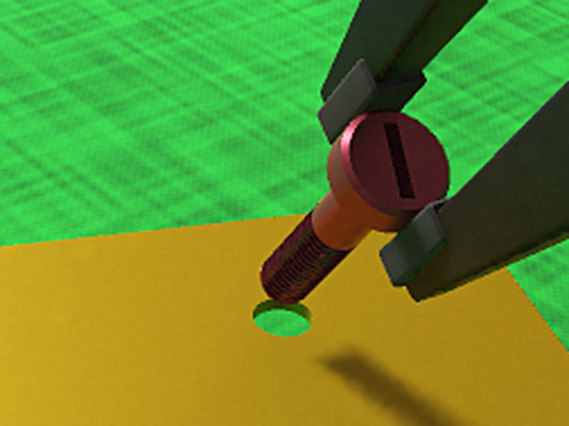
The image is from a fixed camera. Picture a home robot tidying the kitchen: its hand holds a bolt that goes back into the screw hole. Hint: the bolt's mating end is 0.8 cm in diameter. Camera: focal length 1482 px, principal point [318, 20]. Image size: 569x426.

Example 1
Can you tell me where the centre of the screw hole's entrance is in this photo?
[283, 317]
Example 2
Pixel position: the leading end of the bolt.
[284, 280]
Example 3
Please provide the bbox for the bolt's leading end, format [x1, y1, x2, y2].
[259, 256, 308, 305]
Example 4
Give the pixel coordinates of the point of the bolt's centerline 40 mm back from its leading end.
[395, 163]
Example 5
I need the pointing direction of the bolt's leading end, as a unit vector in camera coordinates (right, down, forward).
[-0.37, 0.51, 0.78]
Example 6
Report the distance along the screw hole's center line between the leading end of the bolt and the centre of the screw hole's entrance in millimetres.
6.9 mm
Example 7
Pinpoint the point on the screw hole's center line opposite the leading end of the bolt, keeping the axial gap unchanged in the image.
[287, 279]
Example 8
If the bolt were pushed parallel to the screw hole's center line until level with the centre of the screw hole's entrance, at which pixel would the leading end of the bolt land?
[279, 318]
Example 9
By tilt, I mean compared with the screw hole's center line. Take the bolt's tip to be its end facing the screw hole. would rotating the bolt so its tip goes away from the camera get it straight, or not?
no
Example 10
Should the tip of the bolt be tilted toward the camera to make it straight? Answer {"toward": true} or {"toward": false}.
{"toward": true}
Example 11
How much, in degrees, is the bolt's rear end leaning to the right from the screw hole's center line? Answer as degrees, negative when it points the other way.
17.7
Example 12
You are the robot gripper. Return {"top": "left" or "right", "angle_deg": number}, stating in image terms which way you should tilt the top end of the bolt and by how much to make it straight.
{"top": "left", "angle_deg": 17.7}
